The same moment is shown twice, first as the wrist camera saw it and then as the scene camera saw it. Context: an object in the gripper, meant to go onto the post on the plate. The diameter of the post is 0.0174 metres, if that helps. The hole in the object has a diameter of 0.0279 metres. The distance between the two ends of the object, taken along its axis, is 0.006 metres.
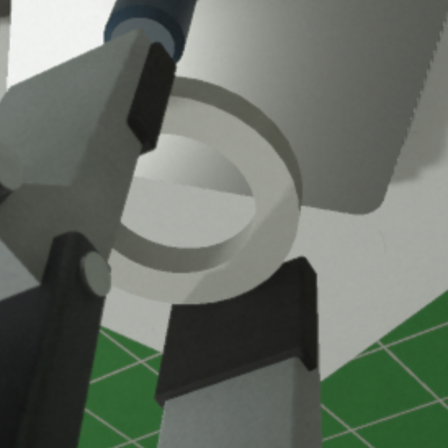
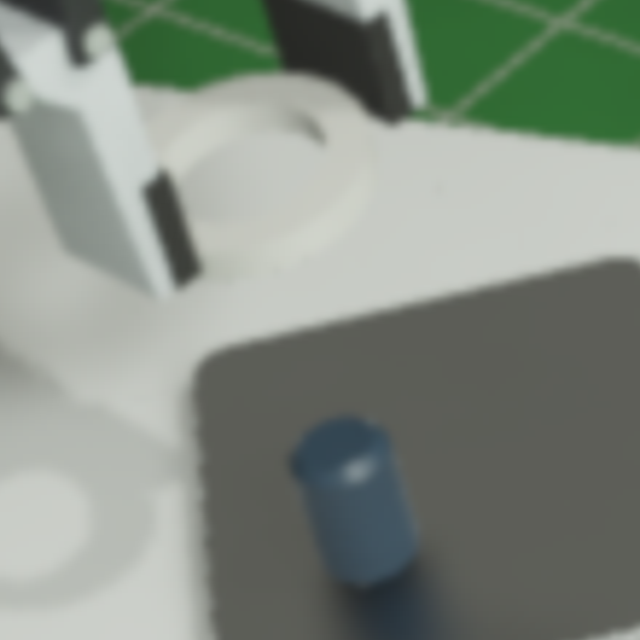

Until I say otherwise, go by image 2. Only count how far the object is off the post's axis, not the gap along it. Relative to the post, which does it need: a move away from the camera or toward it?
toward
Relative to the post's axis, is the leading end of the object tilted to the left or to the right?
right
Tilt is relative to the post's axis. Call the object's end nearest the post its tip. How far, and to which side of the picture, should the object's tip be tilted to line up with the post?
2° to the left
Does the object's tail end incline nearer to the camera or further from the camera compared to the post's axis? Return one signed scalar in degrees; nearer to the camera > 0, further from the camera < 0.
5
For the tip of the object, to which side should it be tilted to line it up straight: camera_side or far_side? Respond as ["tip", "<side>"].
["tip", "camera_side"]
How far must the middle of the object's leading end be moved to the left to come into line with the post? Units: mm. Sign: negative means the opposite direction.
-0.7
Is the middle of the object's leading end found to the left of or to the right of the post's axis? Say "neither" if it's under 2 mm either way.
neither
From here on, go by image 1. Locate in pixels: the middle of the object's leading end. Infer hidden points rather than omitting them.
(178, 182)
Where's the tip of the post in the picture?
(142, 45)
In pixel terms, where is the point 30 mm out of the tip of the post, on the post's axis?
(114, 130)
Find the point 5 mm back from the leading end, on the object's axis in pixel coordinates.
(171, 201)
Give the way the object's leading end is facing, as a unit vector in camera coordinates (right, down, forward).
[0.08, -0.46, 0.88]
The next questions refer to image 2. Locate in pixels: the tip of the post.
(336, 443)
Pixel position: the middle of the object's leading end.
(252, 191)
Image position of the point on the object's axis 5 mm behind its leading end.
(243, 168)
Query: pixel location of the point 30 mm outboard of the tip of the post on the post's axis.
(292, 303)
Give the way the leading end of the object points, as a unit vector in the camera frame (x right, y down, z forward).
[0.17, 0.67, 0.73]
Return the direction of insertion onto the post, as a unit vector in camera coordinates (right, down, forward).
[0.15, 0.73, 0.66]
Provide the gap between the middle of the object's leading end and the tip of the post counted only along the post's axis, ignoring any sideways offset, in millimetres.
43.8
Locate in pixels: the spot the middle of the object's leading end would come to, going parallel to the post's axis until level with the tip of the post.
(317, 396)
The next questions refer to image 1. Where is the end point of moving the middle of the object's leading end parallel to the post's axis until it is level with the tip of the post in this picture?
(206, 48)
